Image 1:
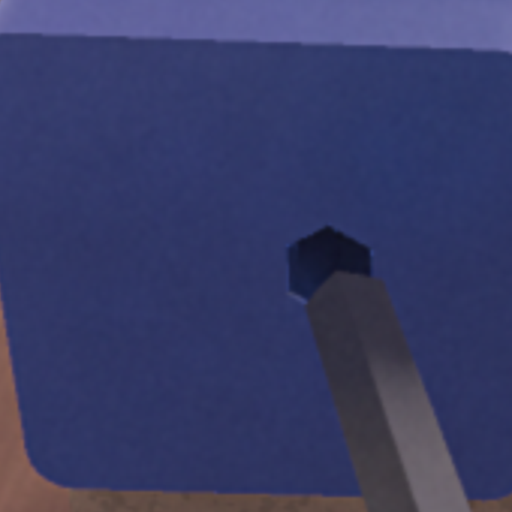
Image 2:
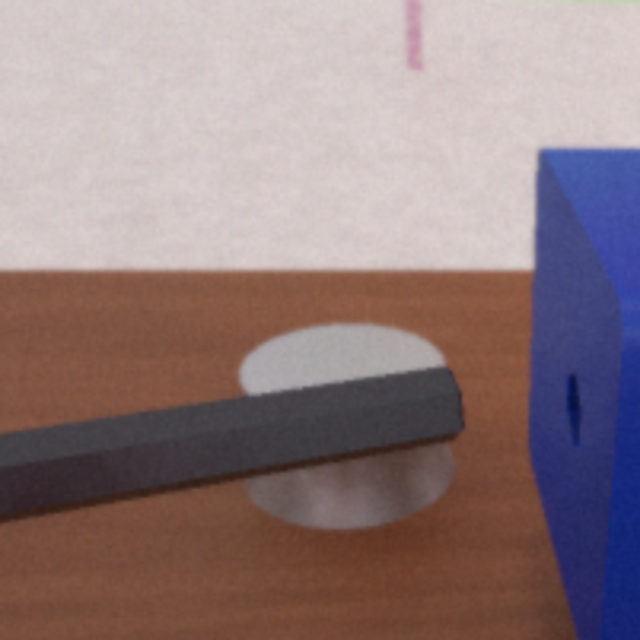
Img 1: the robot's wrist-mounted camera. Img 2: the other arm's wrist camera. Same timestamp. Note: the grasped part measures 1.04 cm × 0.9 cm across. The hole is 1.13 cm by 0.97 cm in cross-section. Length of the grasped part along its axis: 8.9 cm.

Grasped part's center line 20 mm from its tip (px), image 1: [381, 404]
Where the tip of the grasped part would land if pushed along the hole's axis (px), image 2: [579, 397]

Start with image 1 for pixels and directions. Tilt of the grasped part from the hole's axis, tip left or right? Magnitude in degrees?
13° left

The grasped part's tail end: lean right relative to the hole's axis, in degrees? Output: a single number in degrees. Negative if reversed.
13

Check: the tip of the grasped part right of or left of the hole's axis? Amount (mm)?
2.8 mm right

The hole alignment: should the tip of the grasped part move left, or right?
Left

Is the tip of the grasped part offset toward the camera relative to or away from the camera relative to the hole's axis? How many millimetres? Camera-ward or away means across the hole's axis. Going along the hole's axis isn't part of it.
4.5 mm toward

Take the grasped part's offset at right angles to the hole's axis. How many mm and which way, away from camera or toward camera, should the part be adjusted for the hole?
4.5 mm away from the camera.
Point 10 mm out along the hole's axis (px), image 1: [323, 313]
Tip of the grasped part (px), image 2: [453, 403]
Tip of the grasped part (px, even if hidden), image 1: [349, 310]
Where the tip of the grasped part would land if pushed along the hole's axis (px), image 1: [358, 241]
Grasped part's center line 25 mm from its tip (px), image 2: [256, 436]
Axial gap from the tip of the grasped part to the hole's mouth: 16.7 mm
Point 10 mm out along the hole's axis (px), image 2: [501, 414]

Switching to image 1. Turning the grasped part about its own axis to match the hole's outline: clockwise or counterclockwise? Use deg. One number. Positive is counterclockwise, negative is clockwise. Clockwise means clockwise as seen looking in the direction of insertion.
-14

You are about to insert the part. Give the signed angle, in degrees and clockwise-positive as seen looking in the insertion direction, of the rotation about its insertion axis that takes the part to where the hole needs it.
+14°
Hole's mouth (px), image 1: [329, 272]
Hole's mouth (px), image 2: [573, 410]
